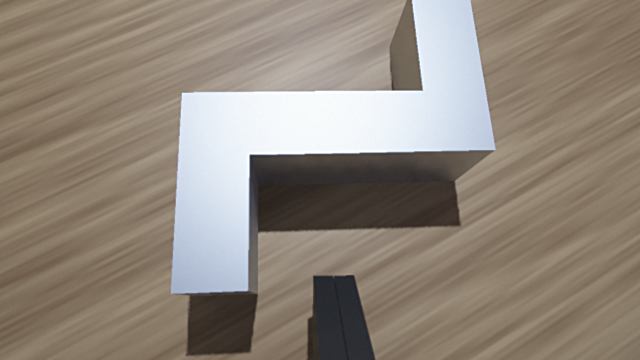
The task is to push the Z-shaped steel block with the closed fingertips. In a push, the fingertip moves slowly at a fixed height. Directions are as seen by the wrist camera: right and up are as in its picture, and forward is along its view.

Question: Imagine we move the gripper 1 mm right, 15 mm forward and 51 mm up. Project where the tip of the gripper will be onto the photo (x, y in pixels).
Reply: (335, 114)

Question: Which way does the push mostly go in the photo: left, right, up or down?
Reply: up

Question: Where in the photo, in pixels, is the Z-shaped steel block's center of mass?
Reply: (334, 141)

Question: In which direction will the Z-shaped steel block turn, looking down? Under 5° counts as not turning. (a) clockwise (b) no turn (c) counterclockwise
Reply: b
